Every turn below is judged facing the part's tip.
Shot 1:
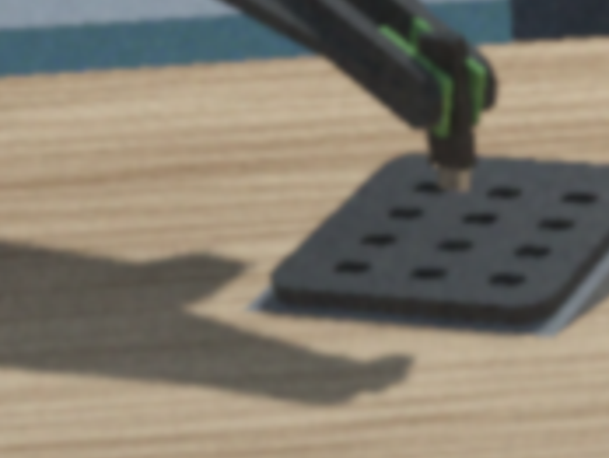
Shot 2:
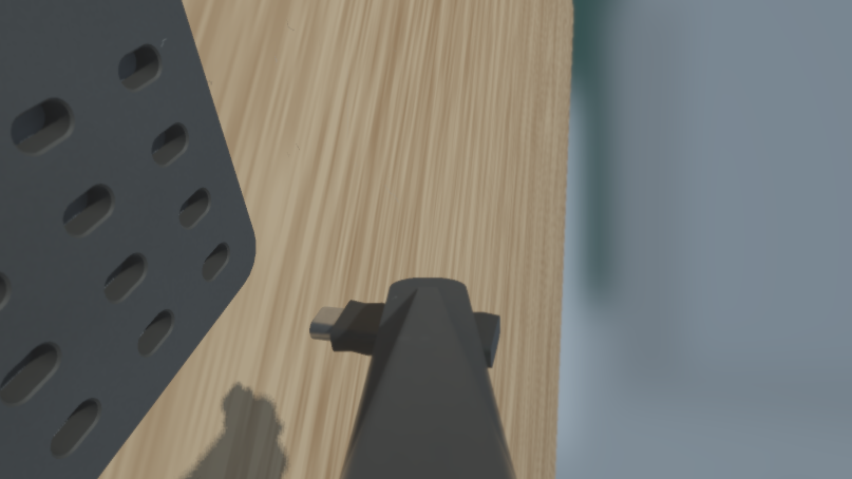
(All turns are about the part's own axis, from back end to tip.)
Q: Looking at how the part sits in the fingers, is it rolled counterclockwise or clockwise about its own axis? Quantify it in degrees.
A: 19.2° clockwise
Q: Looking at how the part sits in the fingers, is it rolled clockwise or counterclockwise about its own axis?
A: clockwise
